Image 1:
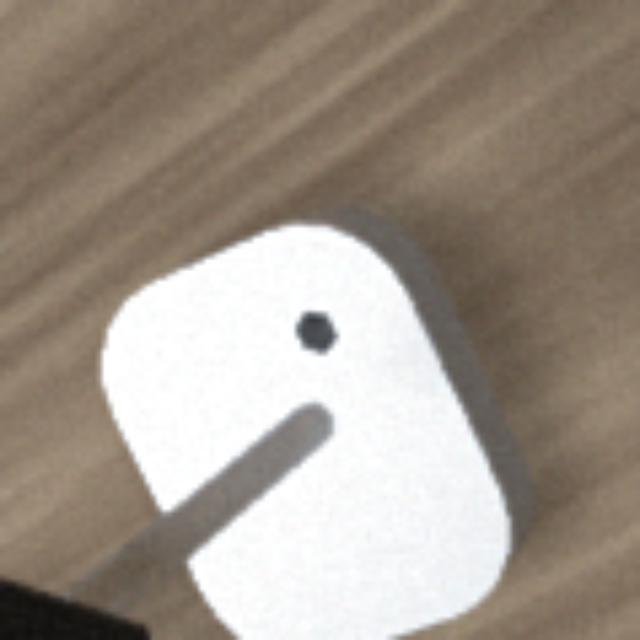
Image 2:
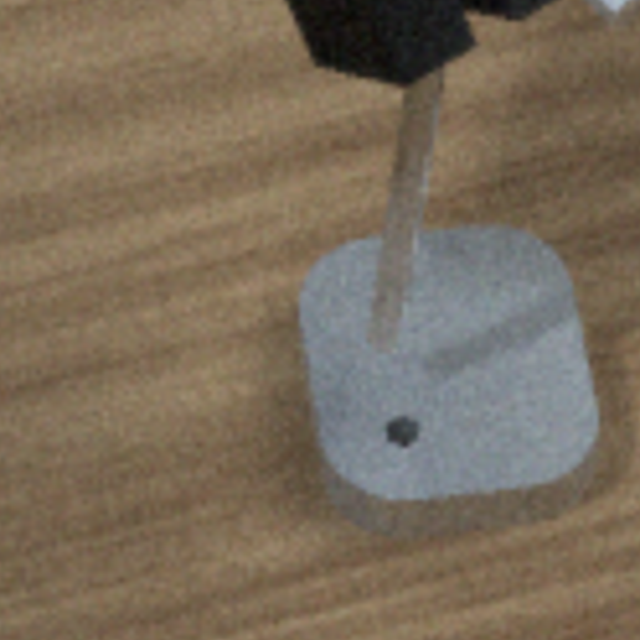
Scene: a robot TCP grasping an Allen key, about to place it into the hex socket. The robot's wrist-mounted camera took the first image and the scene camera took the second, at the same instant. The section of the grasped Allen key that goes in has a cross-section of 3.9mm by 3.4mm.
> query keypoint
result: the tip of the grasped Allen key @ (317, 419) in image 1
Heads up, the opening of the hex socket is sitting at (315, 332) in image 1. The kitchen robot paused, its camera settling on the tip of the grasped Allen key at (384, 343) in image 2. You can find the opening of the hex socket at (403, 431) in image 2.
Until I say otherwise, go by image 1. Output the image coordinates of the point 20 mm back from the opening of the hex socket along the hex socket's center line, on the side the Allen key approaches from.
(211, 410)
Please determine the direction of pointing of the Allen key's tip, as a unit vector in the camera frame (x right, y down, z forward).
[0.53, -0.36, 0.77]
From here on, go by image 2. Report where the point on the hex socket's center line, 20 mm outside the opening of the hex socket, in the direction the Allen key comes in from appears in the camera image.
(405, 314)
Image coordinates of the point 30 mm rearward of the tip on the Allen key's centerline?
(414, 147)
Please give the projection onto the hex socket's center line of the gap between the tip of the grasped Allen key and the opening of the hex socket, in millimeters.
8 mm
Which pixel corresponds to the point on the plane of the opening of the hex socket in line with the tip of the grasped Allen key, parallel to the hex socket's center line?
(383, 392)
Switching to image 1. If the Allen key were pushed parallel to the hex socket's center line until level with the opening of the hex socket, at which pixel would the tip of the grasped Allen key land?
(358, 386)
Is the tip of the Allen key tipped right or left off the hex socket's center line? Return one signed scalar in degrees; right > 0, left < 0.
4
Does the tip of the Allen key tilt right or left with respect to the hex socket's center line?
right
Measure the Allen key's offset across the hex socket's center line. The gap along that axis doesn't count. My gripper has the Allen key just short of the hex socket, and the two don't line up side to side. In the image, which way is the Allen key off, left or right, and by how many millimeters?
Right, 4 mm
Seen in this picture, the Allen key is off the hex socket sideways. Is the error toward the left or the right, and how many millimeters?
Toward the right, 4 mm
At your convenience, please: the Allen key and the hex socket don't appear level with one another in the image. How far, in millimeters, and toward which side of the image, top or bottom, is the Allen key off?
Toward the bottom, 4 mm
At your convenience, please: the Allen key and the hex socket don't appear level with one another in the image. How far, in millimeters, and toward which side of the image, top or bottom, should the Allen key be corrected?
Toward the top, 4 mm
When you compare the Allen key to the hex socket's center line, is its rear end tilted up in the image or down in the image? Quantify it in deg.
down, 4°
